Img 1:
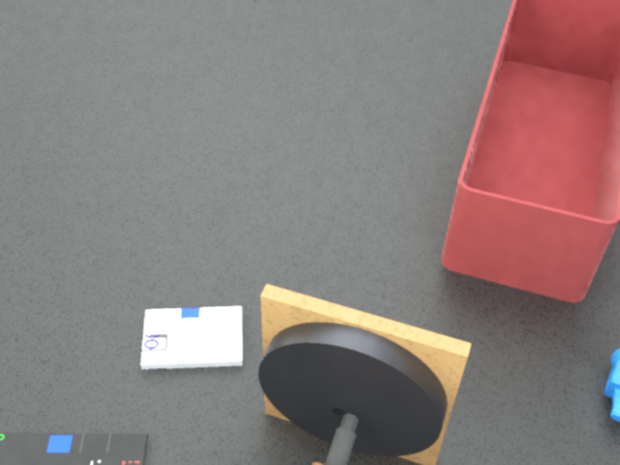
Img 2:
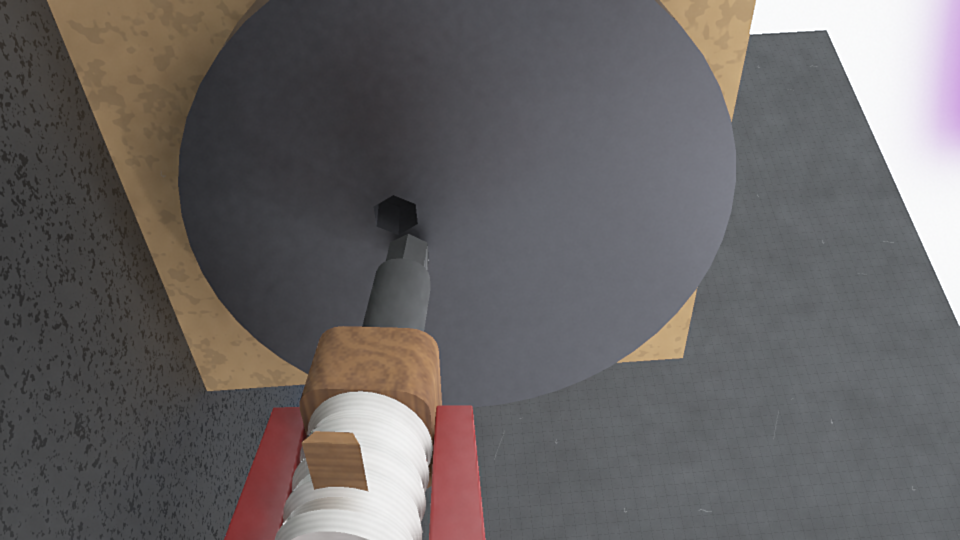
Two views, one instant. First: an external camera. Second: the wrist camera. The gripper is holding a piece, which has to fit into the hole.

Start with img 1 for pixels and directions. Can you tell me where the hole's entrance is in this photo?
(339, 412)
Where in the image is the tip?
(351, 416)
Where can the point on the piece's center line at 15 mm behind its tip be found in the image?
(342, 443)
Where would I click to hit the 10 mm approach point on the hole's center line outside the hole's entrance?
(333, 428)
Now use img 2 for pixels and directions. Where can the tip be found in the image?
(409, 250)
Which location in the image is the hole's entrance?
(395, 215)
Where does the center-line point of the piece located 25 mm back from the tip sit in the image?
(389, 349)
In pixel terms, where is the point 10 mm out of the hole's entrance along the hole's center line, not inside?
(394, 249)
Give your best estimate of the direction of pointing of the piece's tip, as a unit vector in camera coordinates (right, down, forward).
[0.05, -0.63, 0.78]
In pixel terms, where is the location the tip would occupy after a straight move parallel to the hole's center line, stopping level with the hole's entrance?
(410, 246)
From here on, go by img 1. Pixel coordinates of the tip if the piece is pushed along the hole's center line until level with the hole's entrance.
(352, 414)
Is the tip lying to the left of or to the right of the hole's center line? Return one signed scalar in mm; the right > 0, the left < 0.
7
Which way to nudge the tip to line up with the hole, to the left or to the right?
left
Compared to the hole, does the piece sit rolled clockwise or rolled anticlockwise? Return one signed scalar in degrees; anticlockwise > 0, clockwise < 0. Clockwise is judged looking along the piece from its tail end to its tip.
-2
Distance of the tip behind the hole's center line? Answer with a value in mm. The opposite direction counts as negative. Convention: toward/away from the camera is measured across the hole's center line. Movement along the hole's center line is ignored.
-3
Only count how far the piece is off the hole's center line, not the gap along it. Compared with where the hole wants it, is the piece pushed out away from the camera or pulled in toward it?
Pulled in
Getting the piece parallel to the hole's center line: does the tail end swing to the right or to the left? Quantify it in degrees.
left, 1°
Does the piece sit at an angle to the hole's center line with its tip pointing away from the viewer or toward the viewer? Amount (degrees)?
toward, 6°
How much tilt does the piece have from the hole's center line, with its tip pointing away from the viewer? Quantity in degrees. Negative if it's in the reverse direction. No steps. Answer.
-6
